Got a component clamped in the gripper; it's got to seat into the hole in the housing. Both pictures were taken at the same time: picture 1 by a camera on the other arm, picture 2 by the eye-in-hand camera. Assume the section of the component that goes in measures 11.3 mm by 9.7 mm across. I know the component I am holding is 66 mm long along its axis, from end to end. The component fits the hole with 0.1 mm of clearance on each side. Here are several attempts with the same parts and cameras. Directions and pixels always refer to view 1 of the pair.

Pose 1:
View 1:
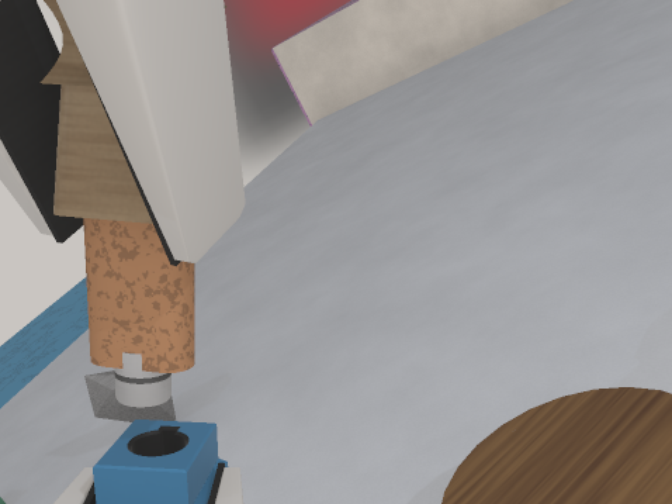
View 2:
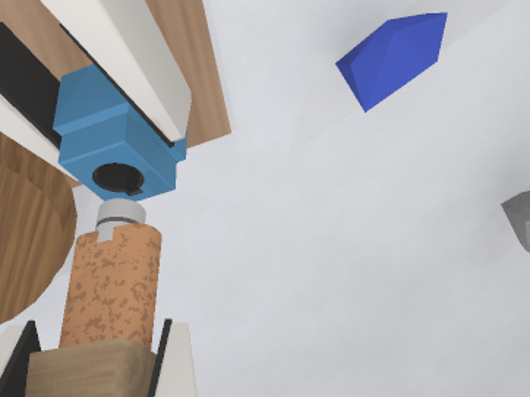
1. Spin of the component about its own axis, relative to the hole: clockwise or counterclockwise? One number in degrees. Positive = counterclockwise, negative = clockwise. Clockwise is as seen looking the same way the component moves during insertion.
-2.5

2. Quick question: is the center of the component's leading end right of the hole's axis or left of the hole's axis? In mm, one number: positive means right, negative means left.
-1.9
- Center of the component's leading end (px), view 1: (143, 397)

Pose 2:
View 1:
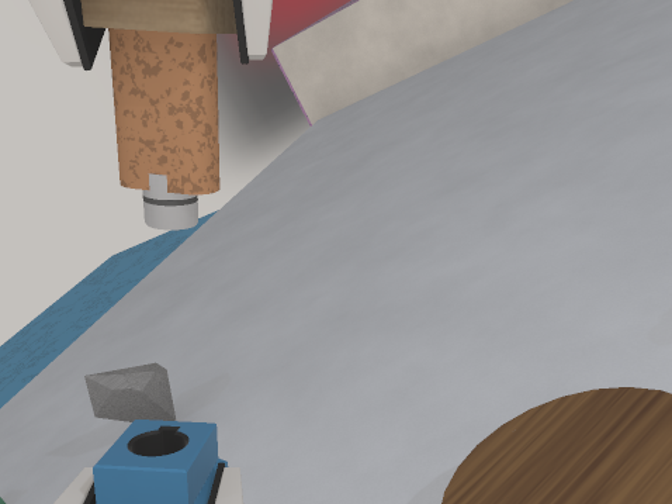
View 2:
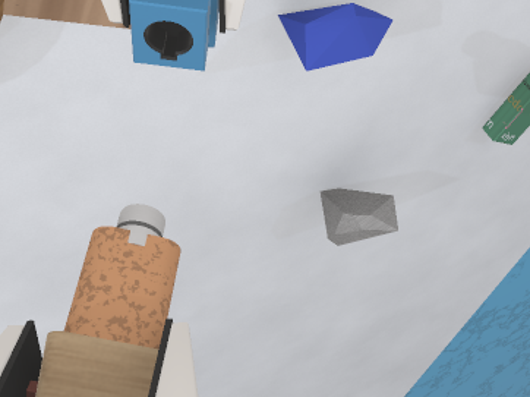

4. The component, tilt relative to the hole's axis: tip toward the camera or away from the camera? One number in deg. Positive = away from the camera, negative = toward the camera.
5.9

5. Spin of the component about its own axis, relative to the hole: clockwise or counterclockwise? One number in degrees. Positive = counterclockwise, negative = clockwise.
-8.0

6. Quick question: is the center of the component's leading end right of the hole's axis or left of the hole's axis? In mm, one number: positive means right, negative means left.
5.1
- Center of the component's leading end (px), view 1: (171, 223)
